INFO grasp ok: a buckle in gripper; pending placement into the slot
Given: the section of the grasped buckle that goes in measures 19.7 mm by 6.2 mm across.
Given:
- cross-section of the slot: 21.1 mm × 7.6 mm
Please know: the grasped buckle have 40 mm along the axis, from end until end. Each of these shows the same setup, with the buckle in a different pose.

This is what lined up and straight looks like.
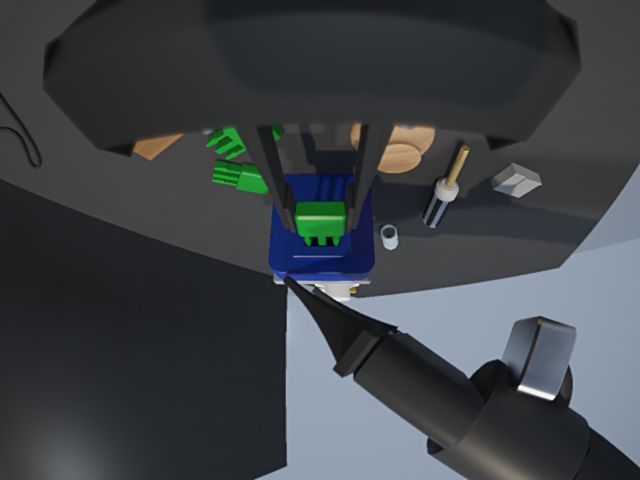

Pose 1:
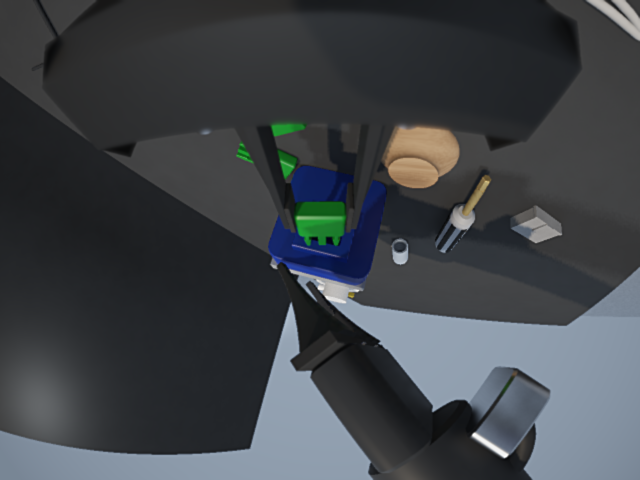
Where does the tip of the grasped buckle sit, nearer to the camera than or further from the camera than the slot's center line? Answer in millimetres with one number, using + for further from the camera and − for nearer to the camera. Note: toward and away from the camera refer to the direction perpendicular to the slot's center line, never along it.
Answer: -2.4

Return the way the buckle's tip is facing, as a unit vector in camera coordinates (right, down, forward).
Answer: [0.00, 0.33, 0.94]

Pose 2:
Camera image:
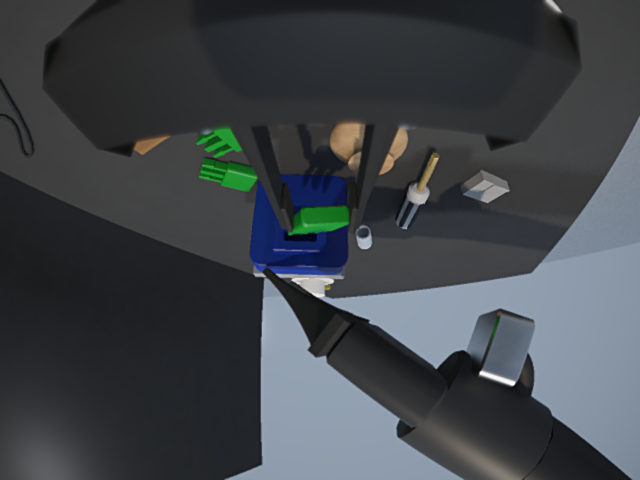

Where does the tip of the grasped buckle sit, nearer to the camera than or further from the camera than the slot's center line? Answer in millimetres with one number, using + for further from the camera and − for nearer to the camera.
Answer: -1.2

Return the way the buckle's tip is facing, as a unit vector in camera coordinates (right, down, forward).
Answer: [-0.36, 0.11, 0.93]

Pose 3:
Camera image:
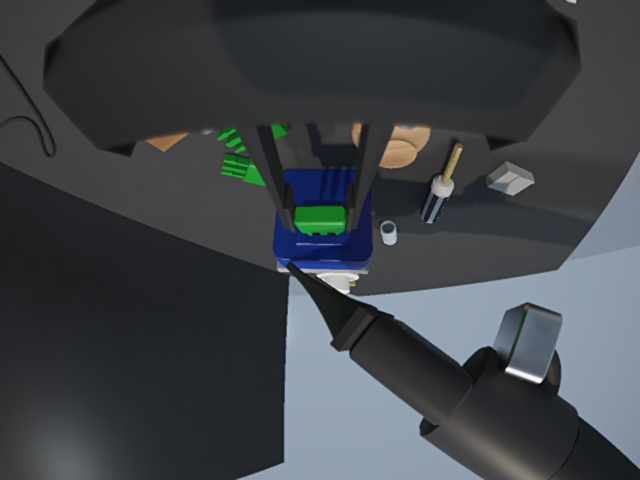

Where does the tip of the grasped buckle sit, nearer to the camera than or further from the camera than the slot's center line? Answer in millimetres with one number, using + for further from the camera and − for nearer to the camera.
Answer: -4.1

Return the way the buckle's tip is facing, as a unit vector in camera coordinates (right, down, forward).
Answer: [0.03, 0.12, 0.99]

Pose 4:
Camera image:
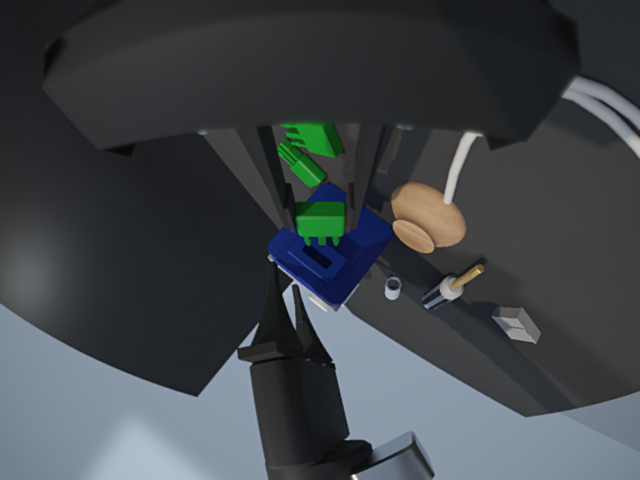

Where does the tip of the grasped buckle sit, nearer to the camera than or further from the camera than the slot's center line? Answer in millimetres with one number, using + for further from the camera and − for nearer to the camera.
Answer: +4.4

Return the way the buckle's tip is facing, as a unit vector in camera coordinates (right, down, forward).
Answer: [0.00, 0.33, 0.94]

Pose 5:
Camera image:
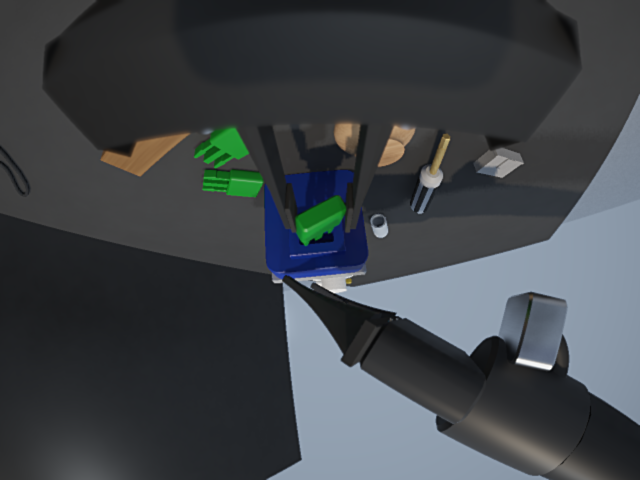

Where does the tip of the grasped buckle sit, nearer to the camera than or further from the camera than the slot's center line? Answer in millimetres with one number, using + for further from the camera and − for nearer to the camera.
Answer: +0.1

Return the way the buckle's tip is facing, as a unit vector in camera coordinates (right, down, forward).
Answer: [-0.12, 0.22, 0.97]
